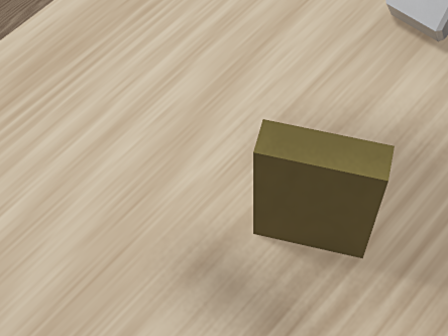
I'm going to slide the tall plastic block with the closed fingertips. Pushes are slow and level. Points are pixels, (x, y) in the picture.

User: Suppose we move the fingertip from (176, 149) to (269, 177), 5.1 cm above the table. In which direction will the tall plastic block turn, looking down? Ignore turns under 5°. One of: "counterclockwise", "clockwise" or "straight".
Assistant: straight
